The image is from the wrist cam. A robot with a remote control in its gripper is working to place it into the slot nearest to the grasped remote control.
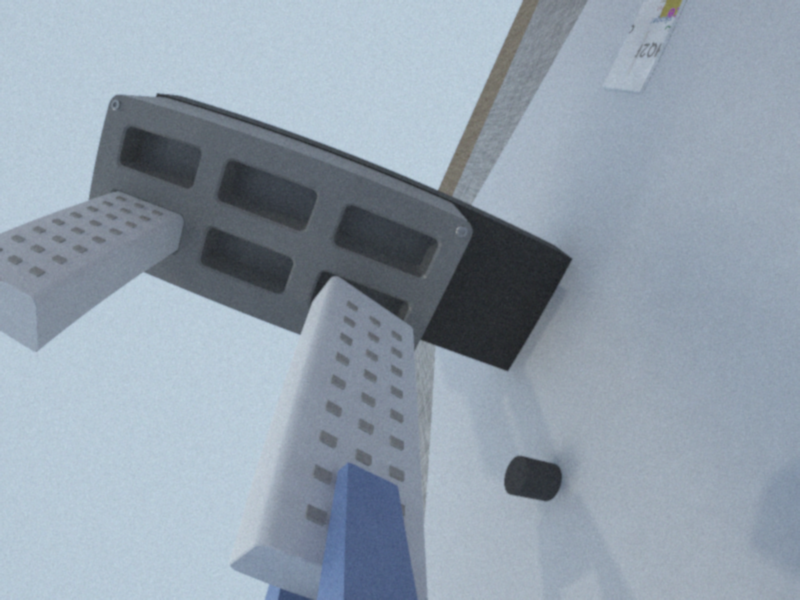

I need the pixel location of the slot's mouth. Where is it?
[359, 305]
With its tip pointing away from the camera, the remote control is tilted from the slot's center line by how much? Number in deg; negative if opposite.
-5
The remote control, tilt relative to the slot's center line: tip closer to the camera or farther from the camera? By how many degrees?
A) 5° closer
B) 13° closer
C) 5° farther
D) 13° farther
A
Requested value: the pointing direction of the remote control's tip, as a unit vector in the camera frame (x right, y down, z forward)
[-0.01, -0.47, 0.88]
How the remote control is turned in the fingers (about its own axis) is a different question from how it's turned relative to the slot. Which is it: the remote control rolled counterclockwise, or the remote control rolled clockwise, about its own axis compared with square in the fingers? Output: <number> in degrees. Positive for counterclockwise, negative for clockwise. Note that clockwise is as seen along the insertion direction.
0
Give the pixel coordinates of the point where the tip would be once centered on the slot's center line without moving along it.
[357, 317]
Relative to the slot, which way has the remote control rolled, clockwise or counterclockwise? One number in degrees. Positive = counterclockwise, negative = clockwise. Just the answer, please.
-15
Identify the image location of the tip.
[363, 317]
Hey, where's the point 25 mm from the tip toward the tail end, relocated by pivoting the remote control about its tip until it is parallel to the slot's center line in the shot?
[359, 343]
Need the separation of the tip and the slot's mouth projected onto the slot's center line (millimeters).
14
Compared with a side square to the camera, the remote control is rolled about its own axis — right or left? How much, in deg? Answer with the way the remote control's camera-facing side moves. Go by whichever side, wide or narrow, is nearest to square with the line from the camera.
29° right
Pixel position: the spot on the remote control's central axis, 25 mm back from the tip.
[358, 348]
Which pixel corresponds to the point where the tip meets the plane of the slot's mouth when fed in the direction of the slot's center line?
[364, 305]
